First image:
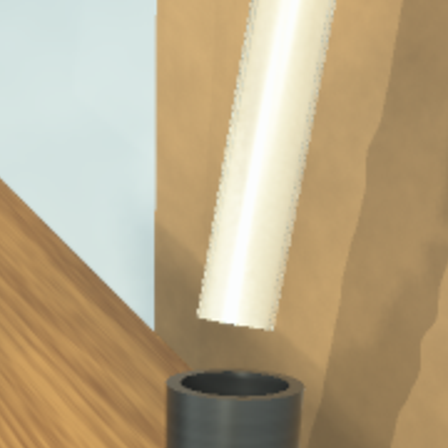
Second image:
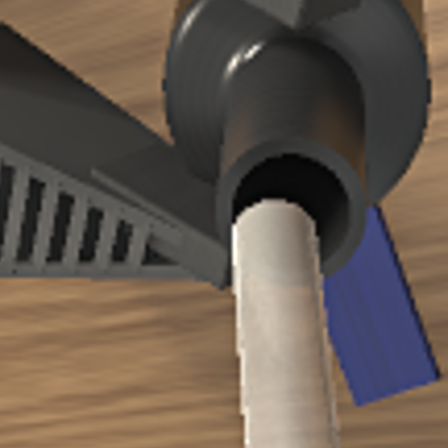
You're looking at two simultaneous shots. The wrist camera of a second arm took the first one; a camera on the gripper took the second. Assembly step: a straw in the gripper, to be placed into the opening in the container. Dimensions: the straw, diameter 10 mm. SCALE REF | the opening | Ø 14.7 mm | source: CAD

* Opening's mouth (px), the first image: (234, 383)
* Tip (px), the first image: (235, 323)
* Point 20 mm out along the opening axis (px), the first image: (241, 228)
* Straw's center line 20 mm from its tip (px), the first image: (264, 162)
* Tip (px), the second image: (273, 238)
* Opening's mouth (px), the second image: (291, 214)
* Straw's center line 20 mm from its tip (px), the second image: (284, 352)
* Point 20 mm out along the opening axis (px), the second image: (287, 295)
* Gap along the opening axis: 8.3 mm
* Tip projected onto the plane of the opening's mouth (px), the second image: (275, 206)
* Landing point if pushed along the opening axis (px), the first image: (232, 386)
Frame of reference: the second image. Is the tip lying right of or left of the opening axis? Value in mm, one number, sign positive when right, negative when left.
-2.0
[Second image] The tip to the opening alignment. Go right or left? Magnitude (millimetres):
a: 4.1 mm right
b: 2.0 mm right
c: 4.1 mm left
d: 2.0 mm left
b
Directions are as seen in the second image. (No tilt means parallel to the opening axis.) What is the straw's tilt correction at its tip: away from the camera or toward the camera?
The tip needs 10° away from the camera.
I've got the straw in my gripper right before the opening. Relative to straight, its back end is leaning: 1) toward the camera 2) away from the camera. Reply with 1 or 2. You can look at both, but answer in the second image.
2
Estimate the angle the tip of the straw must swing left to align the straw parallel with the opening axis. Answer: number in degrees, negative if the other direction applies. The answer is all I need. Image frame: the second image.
-6
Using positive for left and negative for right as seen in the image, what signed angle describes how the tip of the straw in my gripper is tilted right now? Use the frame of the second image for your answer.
6°
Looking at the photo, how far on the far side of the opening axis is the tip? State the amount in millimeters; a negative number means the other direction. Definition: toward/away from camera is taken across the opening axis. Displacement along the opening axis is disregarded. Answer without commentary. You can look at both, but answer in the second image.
-0.9
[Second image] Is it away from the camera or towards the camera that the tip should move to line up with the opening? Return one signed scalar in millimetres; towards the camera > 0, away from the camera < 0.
-0.9
